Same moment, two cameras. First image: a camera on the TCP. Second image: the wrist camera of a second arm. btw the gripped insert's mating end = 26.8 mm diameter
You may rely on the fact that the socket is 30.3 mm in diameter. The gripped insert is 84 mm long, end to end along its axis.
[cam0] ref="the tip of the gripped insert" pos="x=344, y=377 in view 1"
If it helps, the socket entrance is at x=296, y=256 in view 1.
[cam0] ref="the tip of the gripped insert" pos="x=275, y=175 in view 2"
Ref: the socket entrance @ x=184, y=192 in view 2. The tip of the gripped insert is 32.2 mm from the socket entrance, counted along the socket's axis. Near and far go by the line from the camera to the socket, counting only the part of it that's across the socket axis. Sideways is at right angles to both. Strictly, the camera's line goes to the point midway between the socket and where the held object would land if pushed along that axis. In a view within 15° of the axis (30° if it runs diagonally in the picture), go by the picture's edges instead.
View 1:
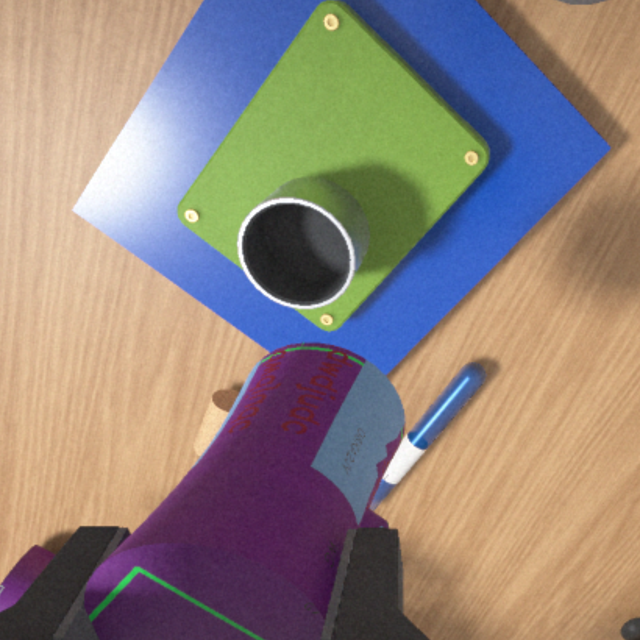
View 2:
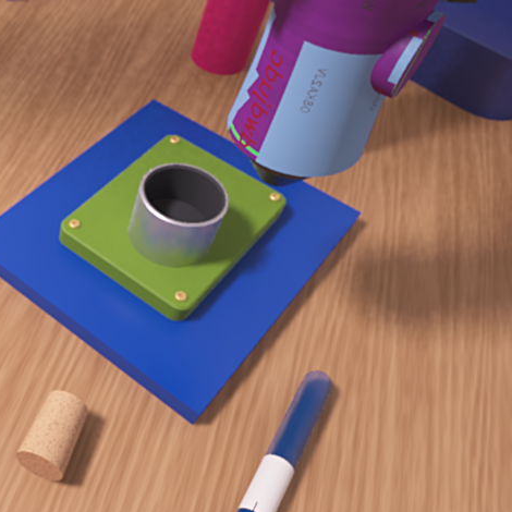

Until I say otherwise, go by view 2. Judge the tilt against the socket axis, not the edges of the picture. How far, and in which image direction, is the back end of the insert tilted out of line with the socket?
2.6° to the left
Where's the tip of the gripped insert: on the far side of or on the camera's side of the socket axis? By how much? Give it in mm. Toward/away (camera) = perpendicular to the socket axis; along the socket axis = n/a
camera's side, 12.1 mm
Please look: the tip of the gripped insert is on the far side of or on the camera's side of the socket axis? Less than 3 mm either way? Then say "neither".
camera's side
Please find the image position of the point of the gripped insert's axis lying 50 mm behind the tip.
x=333, y=41
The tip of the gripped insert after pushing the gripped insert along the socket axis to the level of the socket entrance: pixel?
x=244, y=238
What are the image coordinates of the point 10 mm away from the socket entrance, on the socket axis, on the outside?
x=191, y=174
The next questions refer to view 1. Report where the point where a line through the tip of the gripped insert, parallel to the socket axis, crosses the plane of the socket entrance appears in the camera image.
x=365, y=326
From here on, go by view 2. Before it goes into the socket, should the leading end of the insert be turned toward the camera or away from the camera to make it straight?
toward
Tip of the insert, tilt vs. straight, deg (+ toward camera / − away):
-1.8°
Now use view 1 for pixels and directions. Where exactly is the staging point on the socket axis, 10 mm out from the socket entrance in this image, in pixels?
x=286, y=267
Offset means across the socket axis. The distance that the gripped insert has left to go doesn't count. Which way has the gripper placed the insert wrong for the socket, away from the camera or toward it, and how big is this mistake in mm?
Away from the camera, 9.1 mm.
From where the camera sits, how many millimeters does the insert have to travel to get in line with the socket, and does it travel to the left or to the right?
28.1 mm, to the left
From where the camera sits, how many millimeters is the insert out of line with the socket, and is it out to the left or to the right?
28.1 mm, to the right
